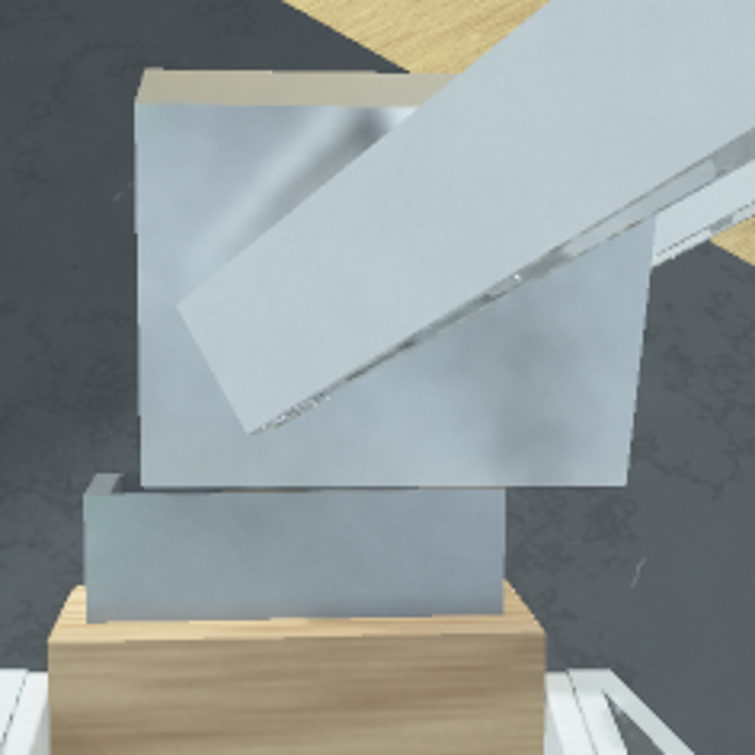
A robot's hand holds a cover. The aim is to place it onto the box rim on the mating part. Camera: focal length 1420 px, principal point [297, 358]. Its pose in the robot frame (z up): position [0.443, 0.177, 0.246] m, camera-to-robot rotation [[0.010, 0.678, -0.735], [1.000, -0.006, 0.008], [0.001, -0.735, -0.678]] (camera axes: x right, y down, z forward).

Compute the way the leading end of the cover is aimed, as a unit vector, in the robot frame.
[0.38, -0.03, -0.93]

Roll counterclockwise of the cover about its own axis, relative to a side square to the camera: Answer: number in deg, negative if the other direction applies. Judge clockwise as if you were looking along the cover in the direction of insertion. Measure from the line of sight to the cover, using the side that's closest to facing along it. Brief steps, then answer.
Across its leading end, its midline runs from [146, 450] to [601, 450]
Square to the camera, that would run from [149, 439] to [607, 462]
So it's rolled about 7° counterclockwise
Final answer: 7

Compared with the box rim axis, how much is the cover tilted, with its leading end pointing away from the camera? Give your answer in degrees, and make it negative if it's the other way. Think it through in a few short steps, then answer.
If it were straight, the cover would be seen about 81° from end-on
It's seen about 66° from end-on
Its rear end leans 81 - 66 = 15° toward the camera, so its leading end points away from the camera
Final answer: 15

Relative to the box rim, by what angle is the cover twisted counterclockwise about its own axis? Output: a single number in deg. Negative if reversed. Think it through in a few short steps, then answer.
Across its leading end, its midline runs from [146, 450] to [601, 450]
Matched to the box rim, that would run from [146, 449] to [602, 451]
So it's rolled about 1° counterclockwise
Final answer: 1

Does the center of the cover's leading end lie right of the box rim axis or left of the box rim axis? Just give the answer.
right

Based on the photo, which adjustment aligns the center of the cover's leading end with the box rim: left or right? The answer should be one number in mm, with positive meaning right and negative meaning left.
-6.3

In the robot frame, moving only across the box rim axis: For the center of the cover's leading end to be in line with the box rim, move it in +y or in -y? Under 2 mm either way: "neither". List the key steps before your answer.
Move right ≈ -6.3 mm, along [0.02, 1.00, 0.02]
Move away from the camera ≈ -0.6 mm, along [-0.79, 0.03, -0.61]
y: -6.3 × 1.0 + -0.6 × 0.03 = -6.3 mm
Final answer: -y

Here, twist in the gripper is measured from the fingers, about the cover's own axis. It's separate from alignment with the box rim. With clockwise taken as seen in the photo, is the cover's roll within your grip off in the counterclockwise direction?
Yes

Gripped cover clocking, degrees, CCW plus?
+20°

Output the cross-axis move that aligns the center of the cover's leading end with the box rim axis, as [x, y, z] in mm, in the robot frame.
[0.3, -6.3, 0.2]

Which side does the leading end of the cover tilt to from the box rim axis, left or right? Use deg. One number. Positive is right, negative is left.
-2
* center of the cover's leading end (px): [376, 450]
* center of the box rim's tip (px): [293, 480]
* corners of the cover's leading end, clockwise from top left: [150, 415], [581, 416], [625, 489], [141, 489]
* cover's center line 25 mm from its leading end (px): [391, 121]
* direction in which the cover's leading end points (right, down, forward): [-0.02, 0.94, 0.35]
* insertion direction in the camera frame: [0.01, 1.00, 0.09]
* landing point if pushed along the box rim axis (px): [376, 479]
